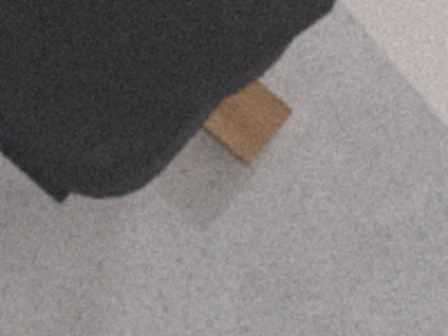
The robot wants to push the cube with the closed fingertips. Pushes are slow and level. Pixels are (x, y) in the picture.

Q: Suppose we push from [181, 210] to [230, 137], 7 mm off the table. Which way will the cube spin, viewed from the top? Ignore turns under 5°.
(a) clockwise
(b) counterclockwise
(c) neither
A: c

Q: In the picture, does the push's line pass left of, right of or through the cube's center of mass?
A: Through it

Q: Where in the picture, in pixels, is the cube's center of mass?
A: [243, 117]

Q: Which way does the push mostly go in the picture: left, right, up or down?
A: up
